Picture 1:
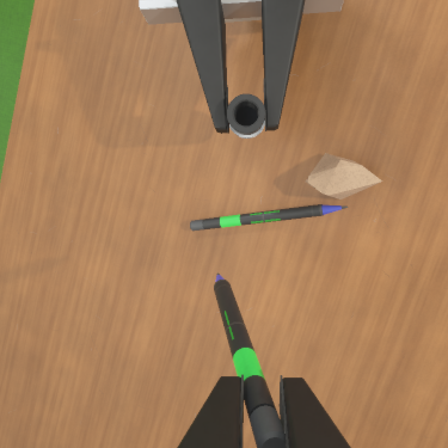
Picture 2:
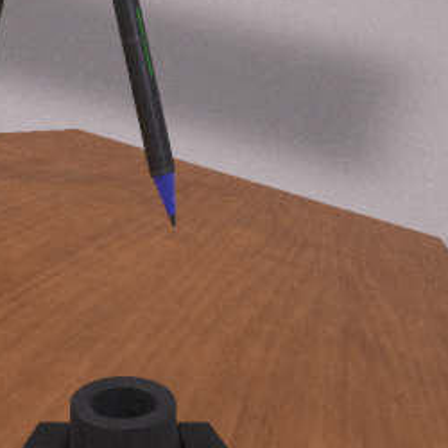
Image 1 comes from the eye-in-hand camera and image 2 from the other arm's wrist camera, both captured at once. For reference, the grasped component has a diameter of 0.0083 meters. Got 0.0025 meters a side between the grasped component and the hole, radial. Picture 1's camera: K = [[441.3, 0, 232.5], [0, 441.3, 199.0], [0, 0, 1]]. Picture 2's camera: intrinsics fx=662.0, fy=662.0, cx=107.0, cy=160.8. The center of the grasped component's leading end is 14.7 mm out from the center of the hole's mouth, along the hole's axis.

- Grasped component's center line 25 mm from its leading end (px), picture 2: [158, 150]
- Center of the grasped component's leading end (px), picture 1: [217, 273]
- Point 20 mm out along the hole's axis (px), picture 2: [121, 300]
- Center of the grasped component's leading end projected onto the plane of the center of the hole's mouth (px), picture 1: [219, 266]
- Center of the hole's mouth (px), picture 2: [123, 399]
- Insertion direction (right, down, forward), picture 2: [0.02, 0.99, 0.13]
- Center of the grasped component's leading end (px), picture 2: [174, 227]
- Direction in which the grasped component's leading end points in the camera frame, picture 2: [0.21, 0.98, 0.01]
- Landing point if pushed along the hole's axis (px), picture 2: [175, 272]
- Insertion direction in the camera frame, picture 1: [0.04, -0.11, 0.99]
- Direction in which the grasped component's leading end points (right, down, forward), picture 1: [-0.15, -0.22, 0.96]
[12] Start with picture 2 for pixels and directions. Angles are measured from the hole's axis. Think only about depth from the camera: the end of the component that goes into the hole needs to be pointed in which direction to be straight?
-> Away from the camera
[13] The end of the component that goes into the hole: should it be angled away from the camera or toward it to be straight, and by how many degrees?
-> Away from the camera, 6°
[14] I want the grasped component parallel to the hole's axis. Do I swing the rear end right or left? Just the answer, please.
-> Right
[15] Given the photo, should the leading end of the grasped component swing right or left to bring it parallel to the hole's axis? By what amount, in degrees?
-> Left, 11 degrees
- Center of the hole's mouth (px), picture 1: [246, 113]
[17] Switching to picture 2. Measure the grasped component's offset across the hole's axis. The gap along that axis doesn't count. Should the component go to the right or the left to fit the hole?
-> It should go to the left.
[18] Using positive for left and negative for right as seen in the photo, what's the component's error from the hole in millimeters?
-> -13.0 mm
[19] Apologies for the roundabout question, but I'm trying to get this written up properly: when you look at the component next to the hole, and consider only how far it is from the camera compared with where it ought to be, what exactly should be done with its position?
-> Move it closer to the camera
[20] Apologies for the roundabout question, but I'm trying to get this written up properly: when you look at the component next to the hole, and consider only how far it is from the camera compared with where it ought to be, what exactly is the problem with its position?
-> It's too far from the camera
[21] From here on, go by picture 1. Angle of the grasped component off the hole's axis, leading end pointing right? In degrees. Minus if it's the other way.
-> -11
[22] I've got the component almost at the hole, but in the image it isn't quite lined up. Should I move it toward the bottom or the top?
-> top
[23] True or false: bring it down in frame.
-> False
